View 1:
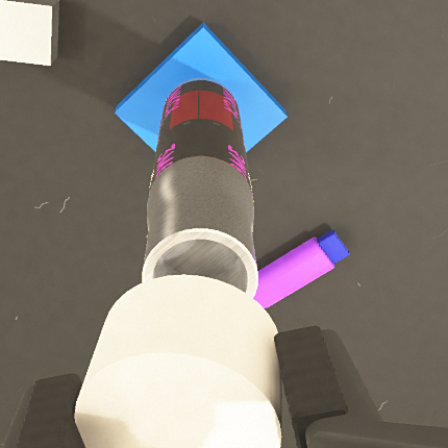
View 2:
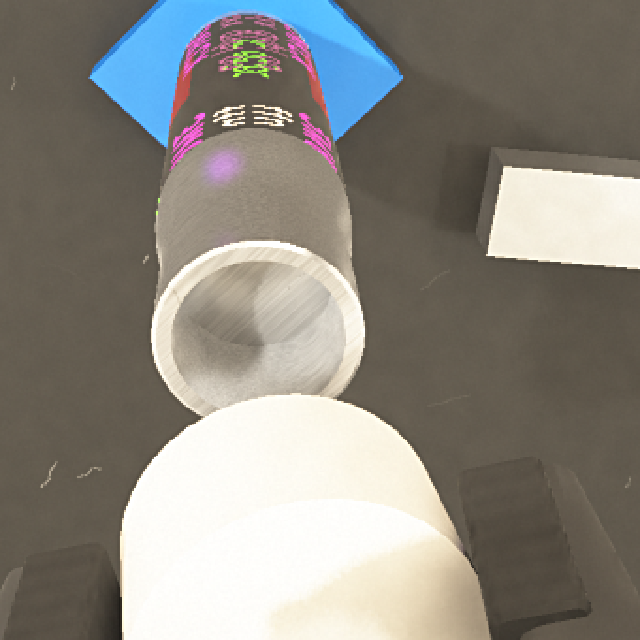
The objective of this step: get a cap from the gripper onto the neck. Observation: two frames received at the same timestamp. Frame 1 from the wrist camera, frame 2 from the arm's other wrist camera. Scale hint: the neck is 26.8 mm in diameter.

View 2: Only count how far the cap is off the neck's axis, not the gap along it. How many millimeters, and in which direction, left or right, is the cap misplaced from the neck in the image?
1 mm, right

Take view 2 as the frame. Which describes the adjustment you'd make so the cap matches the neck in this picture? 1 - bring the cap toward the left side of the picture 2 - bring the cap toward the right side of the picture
1

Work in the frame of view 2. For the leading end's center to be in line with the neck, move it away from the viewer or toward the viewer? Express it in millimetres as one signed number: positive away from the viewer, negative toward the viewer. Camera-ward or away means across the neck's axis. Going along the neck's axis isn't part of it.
-6

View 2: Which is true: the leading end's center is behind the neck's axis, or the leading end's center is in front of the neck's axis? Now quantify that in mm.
6 mm behind

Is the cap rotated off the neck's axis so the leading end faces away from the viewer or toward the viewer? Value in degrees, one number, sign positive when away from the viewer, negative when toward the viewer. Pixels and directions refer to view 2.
4

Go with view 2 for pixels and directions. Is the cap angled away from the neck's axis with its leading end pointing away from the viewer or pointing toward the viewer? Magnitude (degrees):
4° away

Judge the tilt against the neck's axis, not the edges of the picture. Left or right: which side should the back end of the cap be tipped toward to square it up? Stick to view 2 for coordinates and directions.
Left

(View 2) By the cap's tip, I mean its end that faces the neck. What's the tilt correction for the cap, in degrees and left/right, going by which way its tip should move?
6° right
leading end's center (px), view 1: [191, 347]
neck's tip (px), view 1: [200, 281]
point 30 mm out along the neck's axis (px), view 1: [199, 366]
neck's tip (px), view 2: [258, 340]
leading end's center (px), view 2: [281, 537]
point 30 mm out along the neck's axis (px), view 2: [264, 477]
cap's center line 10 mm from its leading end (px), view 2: [295, 595]
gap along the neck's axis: 32 mm
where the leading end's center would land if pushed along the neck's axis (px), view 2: [272, 381]
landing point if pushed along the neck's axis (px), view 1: [193, 258]

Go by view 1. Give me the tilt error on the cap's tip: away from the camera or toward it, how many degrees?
Toward the camera, 4°

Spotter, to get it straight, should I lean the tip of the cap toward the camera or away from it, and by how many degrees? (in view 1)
Away from the camera, 4°
